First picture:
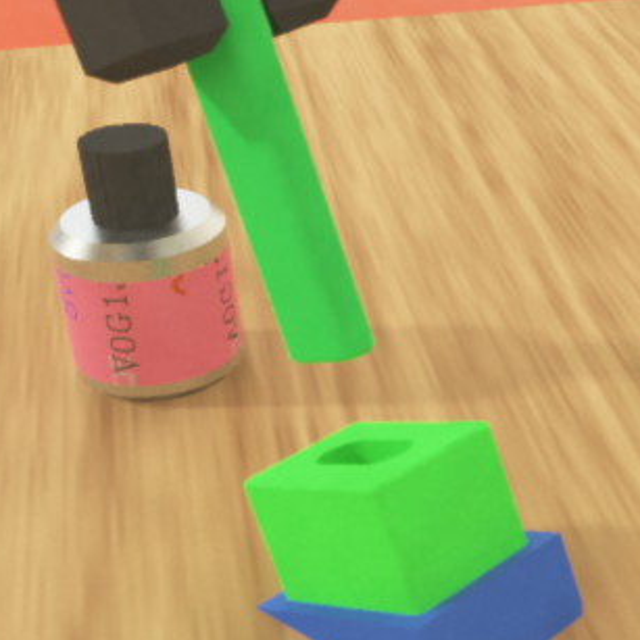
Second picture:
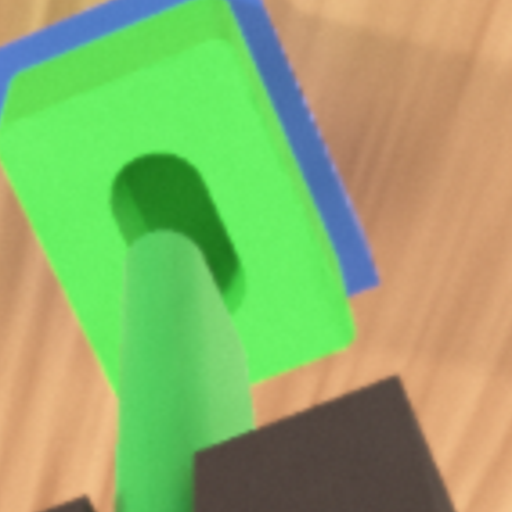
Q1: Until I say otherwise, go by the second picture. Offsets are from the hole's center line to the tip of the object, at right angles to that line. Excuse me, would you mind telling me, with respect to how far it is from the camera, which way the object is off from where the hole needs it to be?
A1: Too far from the camera
